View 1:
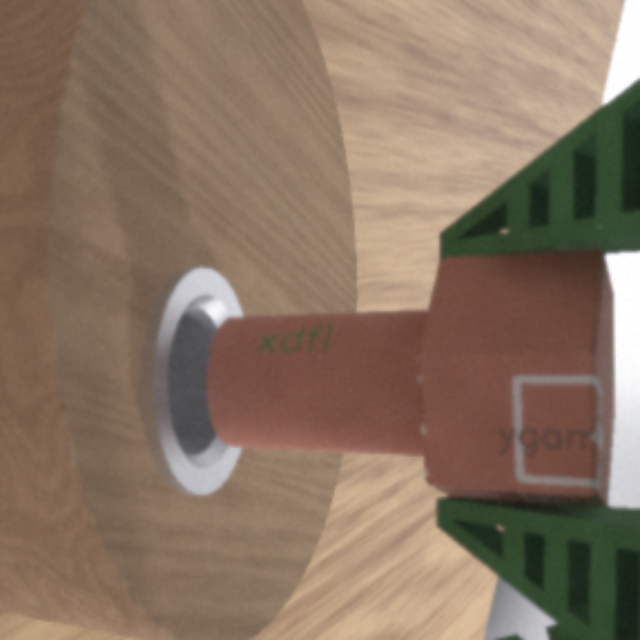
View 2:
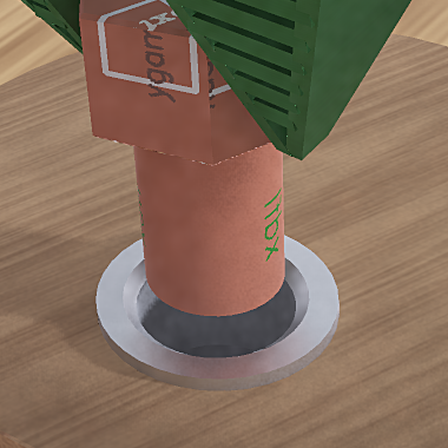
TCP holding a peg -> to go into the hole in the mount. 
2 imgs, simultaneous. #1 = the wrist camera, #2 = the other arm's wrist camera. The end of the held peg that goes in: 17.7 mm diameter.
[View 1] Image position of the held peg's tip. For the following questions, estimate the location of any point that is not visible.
(234, 381)

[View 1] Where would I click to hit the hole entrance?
(207, 381)

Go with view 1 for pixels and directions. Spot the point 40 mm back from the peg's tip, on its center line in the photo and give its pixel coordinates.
(579, 384)

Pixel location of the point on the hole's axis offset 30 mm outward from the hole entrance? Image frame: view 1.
(442, 383)

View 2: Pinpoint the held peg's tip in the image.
(214, 270)

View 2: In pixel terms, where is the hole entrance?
(214, 293)

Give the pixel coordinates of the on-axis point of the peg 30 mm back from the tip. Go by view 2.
(202, 71)

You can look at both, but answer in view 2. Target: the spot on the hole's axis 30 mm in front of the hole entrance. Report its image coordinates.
(201, 100)

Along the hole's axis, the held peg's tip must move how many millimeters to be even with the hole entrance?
3.8 mm

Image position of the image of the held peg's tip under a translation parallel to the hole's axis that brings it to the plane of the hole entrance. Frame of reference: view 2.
(215, 292)

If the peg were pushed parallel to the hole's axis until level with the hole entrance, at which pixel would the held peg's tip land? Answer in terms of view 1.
(208, 381)

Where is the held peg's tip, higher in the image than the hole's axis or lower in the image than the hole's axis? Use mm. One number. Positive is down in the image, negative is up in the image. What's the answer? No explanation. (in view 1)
0.0
